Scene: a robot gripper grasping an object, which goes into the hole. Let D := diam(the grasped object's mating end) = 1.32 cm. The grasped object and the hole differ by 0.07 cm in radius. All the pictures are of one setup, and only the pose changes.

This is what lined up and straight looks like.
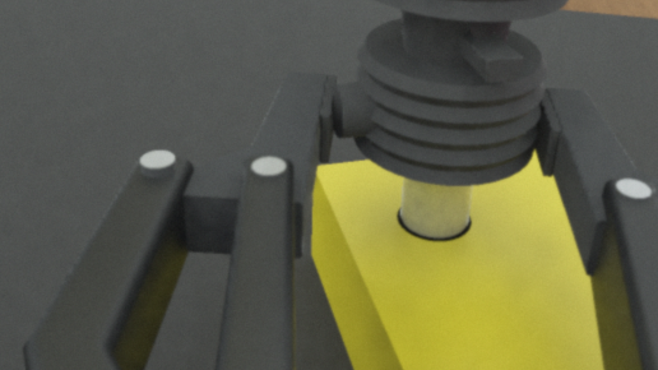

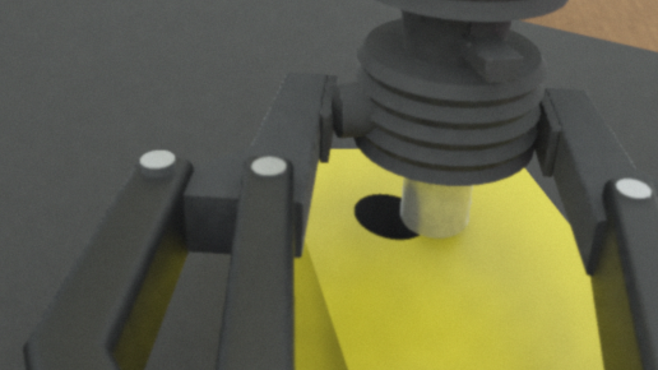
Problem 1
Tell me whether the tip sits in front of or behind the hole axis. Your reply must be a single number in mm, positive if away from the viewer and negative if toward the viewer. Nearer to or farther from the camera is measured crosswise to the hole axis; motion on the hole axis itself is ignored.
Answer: 1.9
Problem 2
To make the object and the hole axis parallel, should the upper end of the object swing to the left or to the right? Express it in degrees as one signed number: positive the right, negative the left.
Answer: 8
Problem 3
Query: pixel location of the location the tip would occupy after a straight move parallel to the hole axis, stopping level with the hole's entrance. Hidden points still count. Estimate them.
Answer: [433, 222]

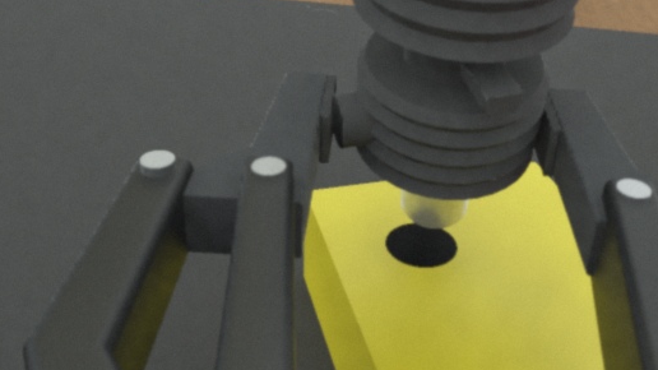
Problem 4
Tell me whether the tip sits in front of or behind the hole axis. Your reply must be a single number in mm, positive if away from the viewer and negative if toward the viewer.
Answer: 3.2
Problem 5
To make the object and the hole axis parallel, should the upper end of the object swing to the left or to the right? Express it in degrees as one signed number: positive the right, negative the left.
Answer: -1
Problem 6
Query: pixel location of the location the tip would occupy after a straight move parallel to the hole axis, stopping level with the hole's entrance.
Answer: [430, 235]

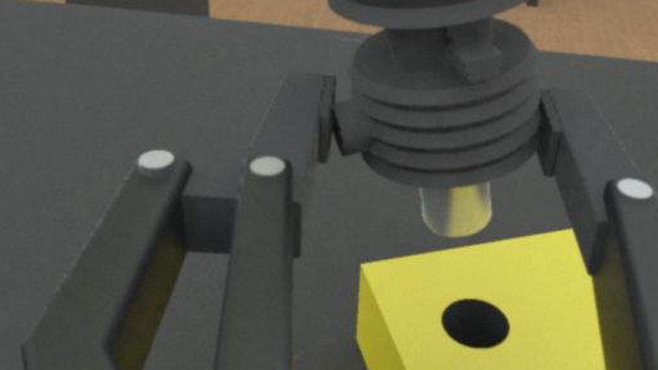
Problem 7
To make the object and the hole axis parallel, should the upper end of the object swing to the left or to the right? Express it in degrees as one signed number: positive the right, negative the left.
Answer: 11
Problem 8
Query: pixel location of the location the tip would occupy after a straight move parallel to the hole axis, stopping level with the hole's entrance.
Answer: [443, 321]

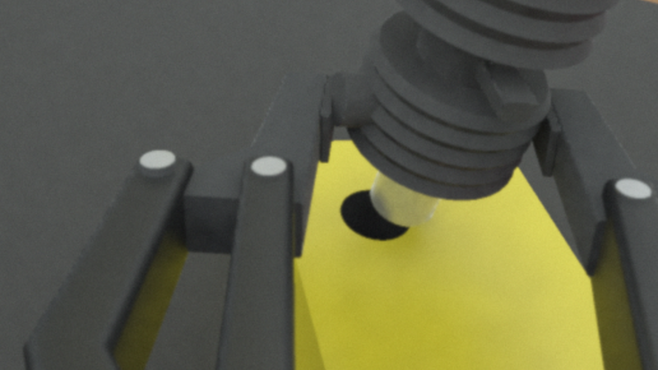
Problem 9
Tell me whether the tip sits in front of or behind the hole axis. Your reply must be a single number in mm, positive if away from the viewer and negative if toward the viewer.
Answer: 0.9
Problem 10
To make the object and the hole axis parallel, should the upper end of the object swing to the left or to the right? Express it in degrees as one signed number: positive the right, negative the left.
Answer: -6
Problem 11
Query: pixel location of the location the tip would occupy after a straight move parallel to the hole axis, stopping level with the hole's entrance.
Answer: [397, 217]

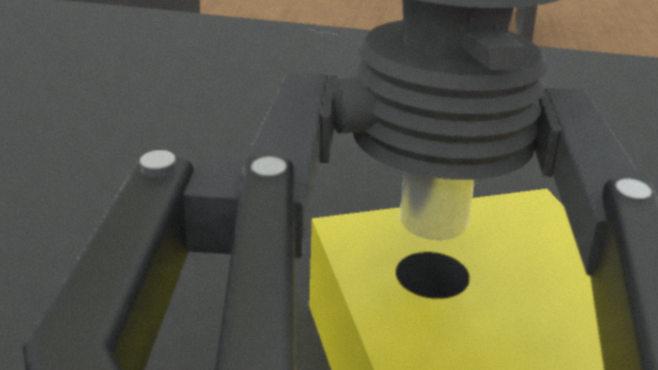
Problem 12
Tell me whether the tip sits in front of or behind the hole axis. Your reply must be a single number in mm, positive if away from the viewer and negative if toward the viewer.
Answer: 2.9
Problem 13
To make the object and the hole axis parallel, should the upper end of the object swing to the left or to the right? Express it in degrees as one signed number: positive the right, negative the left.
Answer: 0
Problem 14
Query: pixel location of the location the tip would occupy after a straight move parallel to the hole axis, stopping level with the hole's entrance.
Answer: [429, 264]

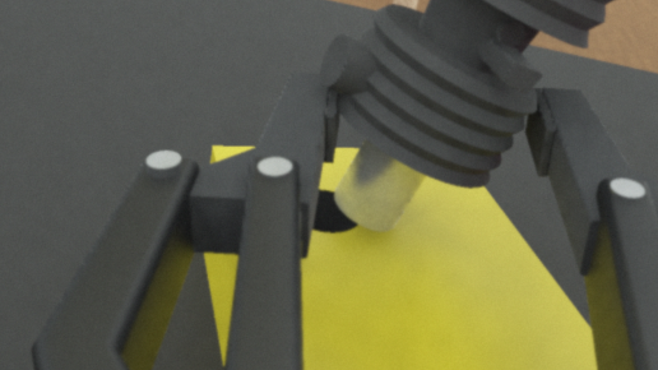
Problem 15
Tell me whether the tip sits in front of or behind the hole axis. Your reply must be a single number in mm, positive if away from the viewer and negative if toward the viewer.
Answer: -0.4
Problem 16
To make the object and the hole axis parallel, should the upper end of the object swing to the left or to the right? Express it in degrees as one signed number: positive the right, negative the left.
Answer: -17
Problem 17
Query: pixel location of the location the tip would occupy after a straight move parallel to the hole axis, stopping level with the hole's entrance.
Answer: [361, 219]

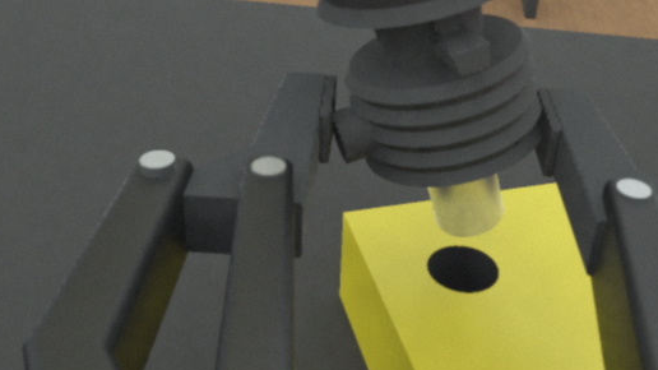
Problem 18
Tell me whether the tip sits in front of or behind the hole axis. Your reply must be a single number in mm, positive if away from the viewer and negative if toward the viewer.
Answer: 0.2
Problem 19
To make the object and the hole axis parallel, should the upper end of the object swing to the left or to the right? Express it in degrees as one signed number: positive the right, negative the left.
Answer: 16
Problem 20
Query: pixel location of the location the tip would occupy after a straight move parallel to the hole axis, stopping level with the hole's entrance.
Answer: [463, 267]
